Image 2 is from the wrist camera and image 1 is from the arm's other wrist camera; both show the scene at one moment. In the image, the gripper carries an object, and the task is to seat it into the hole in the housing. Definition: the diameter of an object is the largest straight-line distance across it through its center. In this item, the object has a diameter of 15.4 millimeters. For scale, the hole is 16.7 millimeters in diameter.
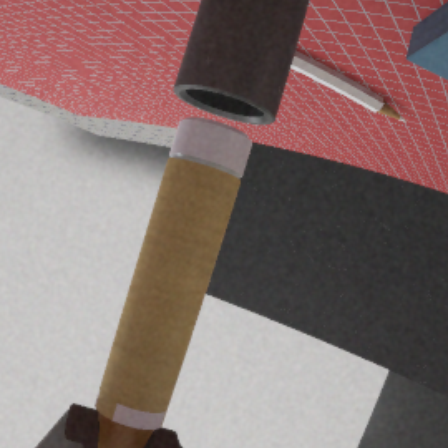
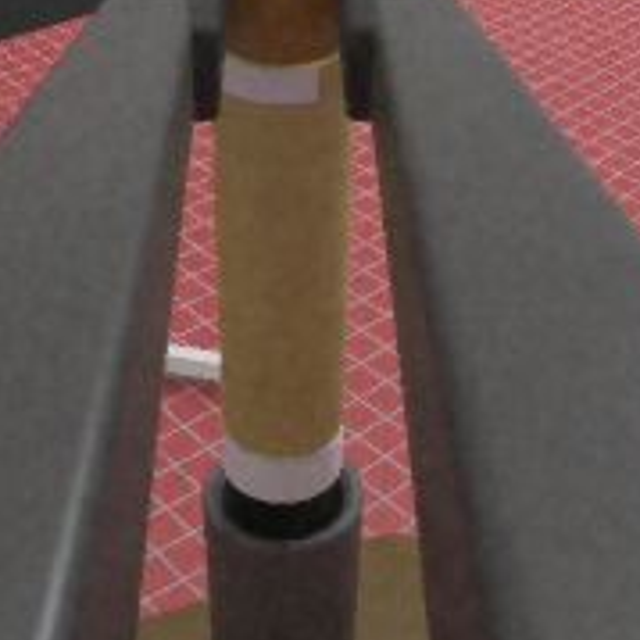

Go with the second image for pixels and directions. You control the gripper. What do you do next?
It's lined up and straight, so guide it straight in.
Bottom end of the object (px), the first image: (217, 128)
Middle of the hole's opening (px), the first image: (223, 106)
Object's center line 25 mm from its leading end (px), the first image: (182, 242)
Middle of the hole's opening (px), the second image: (282, 490)
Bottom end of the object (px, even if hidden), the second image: (282, 466)
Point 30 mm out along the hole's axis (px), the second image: (283, 322)
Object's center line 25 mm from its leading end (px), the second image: (282, 323)
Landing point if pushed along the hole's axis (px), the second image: (282, 491)
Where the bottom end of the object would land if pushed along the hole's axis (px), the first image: (223, 106)
